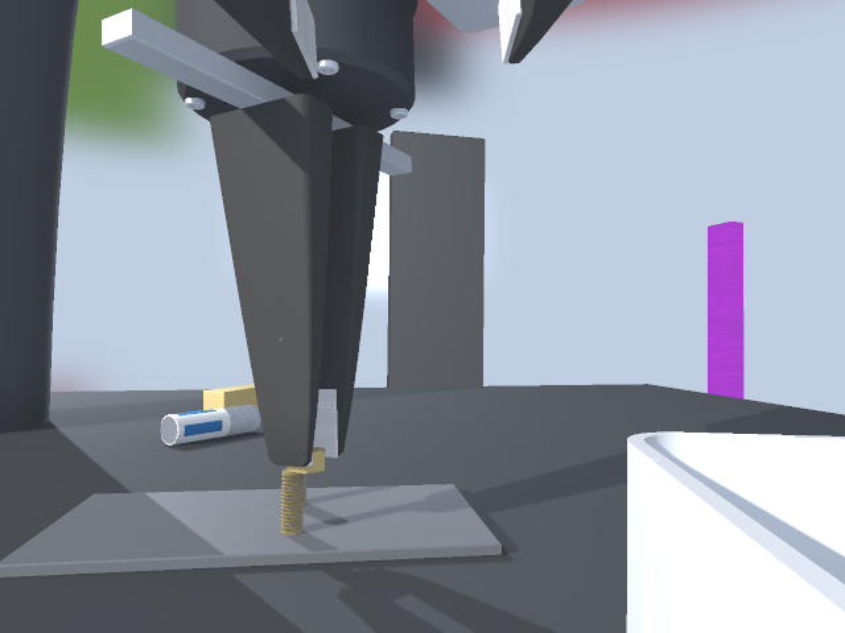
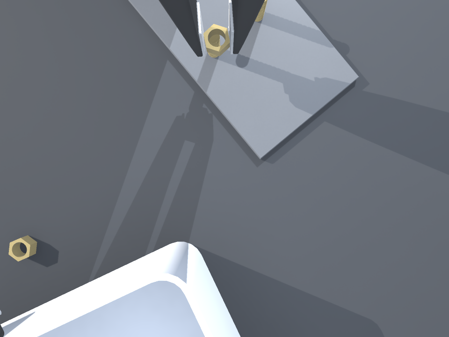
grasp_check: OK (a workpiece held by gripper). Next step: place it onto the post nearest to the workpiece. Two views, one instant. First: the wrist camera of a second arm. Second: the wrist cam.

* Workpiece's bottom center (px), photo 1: (305, 469)
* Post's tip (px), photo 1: (293, 470)
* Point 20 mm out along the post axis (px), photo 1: (294, 394)
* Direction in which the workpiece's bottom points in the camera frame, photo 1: [-0.03, 1.00, -0.02]
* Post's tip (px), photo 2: (212, 36)
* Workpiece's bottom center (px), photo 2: (217, 43)
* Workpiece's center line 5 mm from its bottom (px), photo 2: (216, 37)
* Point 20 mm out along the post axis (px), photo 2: (209, 10)
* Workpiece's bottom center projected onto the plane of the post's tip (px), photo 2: (217, 43)
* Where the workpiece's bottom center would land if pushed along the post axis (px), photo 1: (305, 470)
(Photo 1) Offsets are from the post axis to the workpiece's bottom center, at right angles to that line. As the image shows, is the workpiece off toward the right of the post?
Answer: Yes
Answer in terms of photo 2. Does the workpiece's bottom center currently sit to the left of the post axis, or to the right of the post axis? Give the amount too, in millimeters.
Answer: 2 mm right
